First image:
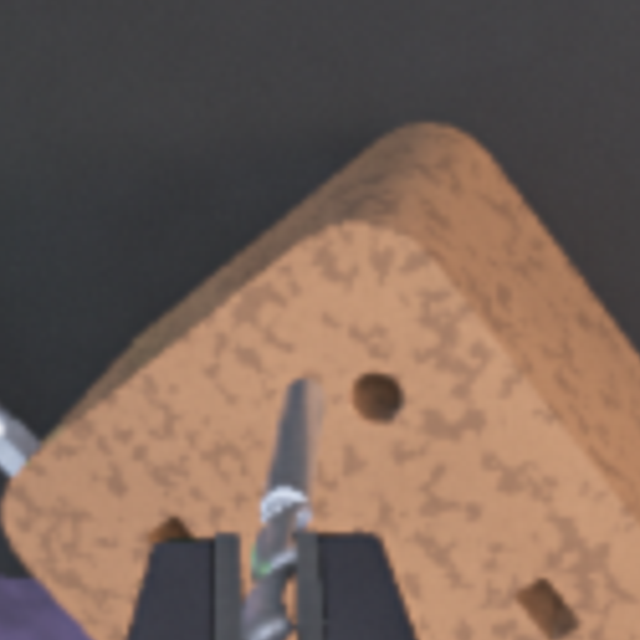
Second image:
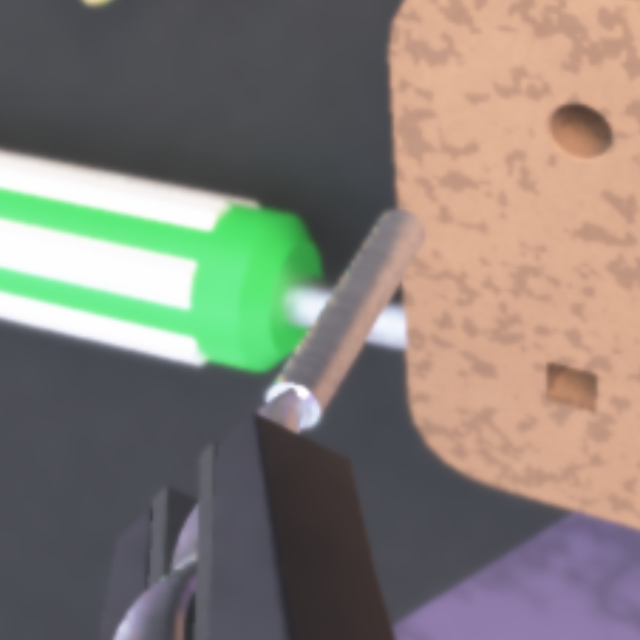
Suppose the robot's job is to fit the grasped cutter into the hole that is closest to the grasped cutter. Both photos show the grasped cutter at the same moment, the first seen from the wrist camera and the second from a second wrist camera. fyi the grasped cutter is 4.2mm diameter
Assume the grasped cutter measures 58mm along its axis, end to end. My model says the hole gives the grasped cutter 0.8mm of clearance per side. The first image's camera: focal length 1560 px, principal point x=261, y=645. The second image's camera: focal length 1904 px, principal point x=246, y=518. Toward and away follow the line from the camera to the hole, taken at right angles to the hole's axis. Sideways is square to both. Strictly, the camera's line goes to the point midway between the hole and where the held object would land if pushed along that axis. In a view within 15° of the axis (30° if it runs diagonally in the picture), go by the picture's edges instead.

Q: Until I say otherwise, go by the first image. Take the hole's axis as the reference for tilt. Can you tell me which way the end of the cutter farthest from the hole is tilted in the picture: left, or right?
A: Right
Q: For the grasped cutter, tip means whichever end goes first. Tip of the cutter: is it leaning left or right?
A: Left.
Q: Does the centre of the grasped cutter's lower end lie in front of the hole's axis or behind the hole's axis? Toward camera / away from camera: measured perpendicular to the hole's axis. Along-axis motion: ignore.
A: In front
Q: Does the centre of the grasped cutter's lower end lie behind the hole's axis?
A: No
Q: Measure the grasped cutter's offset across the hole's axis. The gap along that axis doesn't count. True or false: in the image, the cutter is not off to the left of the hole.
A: False
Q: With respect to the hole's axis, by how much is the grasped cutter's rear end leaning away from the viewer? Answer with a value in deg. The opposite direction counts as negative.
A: -5
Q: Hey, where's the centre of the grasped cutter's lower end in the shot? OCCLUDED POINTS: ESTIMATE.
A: x=304, y=397
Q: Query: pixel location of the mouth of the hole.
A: x=376, y=398
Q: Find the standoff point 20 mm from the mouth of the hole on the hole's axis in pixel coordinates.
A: x=337, y=476
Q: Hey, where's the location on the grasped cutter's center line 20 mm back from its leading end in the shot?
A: x=290, y=484
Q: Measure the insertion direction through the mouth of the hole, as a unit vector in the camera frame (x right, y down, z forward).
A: [0.25, -0.51, 0.82]
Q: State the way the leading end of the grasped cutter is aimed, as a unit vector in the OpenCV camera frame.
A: [0.08, -0.50, 0.86]
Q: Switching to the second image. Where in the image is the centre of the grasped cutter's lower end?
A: x=403, y=228
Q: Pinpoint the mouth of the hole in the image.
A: x=579, y=133
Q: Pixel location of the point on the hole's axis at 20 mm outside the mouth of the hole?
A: x=494, y=275
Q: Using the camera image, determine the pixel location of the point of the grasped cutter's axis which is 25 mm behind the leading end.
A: x=295, y=402
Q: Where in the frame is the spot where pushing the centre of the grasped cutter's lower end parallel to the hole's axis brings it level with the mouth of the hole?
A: x=492, y=92
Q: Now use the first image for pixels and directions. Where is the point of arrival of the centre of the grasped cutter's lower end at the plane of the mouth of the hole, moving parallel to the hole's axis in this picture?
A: x=346, y=327
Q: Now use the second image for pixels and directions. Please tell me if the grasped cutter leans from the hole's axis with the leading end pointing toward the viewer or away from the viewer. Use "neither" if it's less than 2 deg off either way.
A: Away
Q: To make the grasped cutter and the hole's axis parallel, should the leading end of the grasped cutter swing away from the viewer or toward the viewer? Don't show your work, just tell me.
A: Toward
